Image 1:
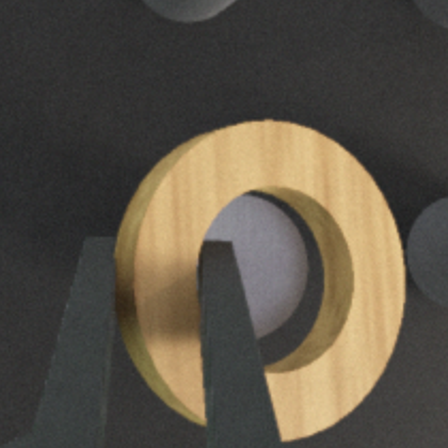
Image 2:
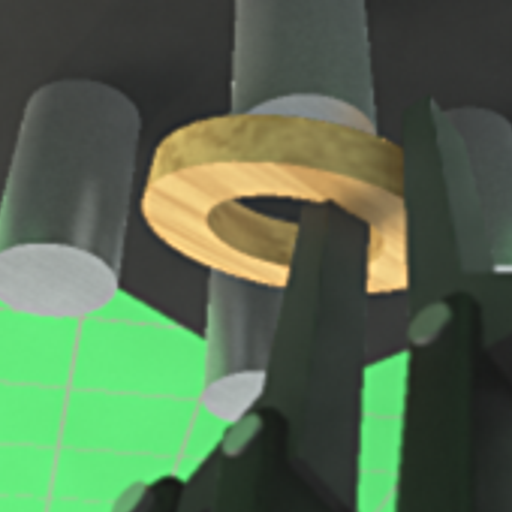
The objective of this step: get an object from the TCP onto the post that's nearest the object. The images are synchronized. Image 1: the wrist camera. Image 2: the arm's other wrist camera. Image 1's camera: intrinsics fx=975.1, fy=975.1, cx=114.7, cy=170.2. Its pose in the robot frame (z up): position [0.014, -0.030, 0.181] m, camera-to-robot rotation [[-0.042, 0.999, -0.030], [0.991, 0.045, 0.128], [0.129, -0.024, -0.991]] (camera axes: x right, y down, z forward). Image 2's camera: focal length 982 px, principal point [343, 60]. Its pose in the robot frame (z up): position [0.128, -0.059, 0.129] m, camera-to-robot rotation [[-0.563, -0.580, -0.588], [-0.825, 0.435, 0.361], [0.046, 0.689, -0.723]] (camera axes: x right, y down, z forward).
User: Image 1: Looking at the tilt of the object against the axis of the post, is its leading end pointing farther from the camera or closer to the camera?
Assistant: closer
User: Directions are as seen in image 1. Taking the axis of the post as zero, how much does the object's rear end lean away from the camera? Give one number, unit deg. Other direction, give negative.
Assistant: +14.6
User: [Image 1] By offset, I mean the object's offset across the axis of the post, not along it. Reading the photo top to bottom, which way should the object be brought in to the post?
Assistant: Toward the top
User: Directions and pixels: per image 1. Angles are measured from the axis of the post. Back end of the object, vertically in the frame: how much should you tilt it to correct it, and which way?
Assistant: 8.7°, down
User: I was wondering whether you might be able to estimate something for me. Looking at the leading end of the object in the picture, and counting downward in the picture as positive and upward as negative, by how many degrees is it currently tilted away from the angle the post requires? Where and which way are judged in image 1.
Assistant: +8.7°
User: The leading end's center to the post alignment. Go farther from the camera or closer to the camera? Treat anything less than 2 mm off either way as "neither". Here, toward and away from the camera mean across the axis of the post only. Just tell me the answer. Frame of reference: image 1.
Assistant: neither
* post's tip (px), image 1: [236, 267]
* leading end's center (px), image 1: [250, 278]
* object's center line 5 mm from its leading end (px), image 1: [267, 278]
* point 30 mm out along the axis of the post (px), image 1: [290, 283]
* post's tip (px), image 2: [303, 146]
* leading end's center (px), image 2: [303, 190]
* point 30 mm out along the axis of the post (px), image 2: [307, 297]
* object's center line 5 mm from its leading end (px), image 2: [298, 218]
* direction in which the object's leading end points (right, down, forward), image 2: [0.14, -0.83, 0.54]
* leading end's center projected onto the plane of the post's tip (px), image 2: [302, 142]
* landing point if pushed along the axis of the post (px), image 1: [234, 273]
